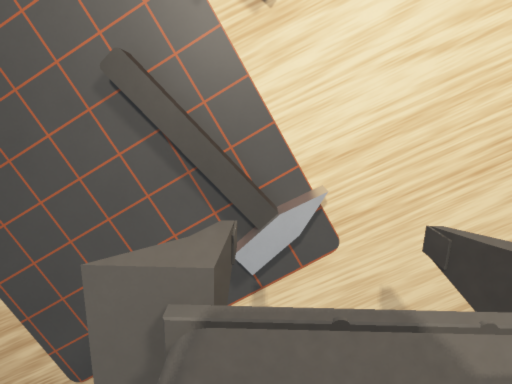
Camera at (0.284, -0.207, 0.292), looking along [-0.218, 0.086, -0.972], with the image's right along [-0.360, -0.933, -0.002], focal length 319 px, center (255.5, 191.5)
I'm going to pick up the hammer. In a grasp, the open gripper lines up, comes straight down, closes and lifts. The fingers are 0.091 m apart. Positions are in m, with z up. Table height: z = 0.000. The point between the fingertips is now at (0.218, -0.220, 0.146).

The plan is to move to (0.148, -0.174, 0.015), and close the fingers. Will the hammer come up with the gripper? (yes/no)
no

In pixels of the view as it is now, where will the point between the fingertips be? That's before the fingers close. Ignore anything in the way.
(276, 266)

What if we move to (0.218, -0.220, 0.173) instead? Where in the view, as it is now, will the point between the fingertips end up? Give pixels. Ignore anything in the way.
(345, 260)

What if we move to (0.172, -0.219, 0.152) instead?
(359, 321)

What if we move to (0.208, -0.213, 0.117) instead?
(312, 236)

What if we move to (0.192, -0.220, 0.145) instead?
(346, 280)
